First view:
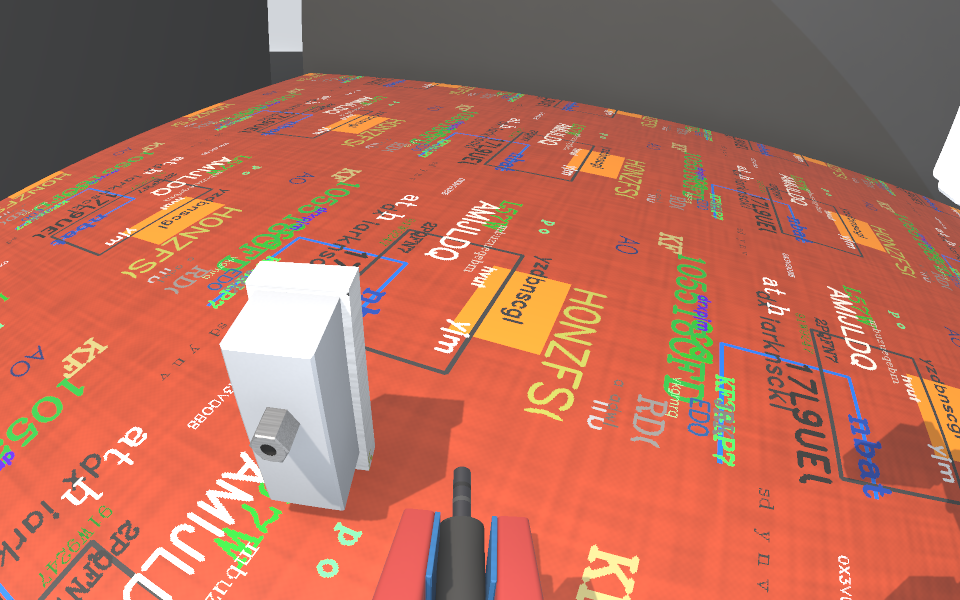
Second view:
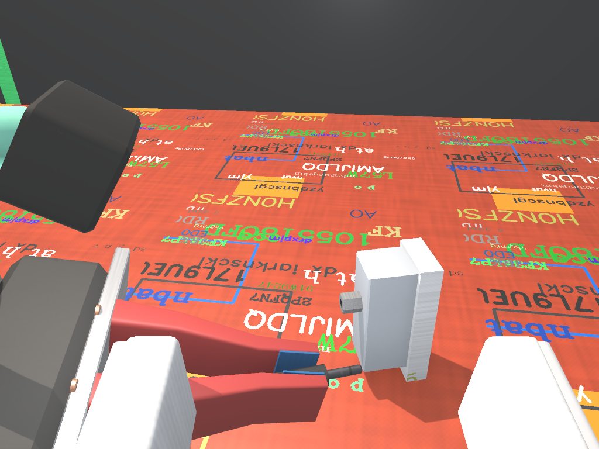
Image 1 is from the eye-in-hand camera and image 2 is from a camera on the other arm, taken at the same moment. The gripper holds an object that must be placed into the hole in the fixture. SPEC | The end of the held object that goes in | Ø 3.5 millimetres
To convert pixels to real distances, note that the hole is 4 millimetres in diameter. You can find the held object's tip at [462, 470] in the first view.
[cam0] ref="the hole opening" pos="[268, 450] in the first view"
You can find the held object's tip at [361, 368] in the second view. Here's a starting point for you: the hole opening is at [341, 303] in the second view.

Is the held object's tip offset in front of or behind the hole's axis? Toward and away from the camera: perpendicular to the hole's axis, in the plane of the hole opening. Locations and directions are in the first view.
In front
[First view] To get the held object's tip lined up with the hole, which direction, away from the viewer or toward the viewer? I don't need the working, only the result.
Away
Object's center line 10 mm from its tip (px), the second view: [336, 373]
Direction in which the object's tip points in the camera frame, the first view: [-0.01, -0.57, 0.82]
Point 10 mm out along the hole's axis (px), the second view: [320, 306]
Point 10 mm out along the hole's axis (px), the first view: [254, 485]
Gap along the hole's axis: 2.3 mm
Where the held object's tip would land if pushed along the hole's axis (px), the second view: [367, 367]
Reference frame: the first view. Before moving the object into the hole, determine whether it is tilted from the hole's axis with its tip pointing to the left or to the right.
Left
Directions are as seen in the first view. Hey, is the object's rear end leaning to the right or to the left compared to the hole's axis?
Right
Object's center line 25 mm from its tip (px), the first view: [460, 579]
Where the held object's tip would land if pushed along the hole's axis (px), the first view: [462, 461]
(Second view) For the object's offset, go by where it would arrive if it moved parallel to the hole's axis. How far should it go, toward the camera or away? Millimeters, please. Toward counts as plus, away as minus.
-33.4 mm
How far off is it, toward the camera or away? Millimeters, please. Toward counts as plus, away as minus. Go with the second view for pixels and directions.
+33.4 mm
